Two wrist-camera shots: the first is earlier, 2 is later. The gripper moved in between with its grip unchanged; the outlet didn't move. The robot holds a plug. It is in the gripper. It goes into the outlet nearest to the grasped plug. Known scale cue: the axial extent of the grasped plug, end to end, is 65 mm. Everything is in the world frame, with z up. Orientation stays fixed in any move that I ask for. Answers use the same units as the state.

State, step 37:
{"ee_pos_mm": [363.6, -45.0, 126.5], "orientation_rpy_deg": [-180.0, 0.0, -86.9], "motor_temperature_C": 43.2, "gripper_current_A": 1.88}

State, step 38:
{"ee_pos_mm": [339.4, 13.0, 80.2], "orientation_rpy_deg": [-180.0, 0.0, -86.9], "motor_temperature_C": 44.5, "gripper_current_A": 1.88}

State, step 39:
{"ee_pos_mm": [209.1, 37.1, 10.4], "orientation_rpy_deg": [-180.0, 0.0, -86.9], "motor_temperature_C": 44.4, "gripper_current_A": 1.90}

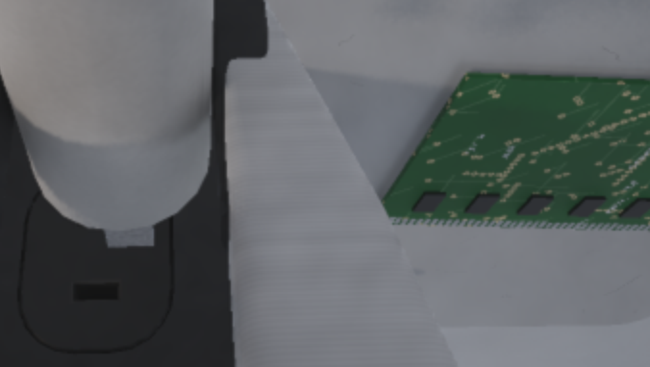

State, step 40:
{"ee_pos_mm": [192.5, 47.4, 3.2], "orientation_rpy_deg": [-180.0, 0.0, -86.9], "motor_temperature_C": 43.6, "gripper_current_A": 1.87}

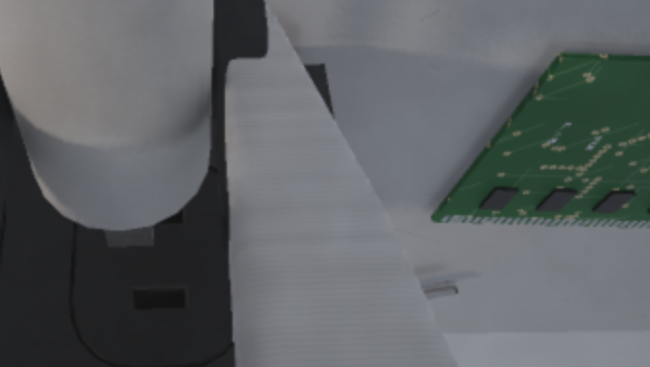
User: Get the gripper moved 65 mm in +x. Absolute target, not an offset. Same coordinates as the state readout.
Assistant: [257.5, 47.4, 3.2]
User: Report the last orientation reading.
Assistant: [-180.0, 0.0, -86.9]
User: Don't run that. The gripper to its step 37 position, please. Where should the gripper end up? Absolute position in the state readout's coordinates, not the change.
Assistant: [363.6, -45.0, 126.5]
